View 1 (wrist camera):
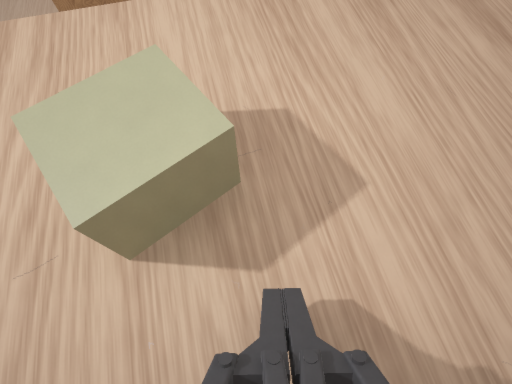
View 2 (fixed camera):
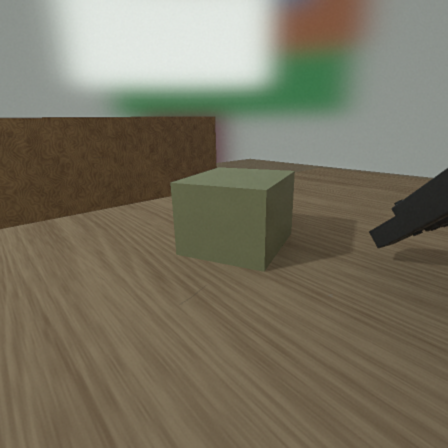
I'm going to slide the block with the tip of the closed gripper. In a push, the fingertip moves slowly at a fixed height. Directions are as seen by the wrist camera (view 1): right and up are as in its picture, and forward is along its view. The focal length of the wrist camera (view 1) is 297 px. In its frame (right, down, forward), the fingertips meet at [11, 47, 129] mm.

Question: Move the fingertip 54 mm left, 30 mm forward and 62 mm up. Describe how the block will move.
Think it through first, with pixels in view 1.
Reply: The push goes from [281, 299] to [175, 162].
In view 1, it goes mostly up.
The center of mass is at [142, 154]. Projected to the push's height, it's at [149, 164].
The push's line passes right of the center of mass.
Pushing up, right of the center of mass, turns it counterclockwise.
Answer: It slides, and turns counterclockwise by about 15° (seen from above).

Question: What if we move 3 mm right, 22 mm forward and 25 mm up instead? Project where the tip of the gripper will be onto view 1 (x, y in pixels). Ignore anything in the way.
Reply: [283, 234]
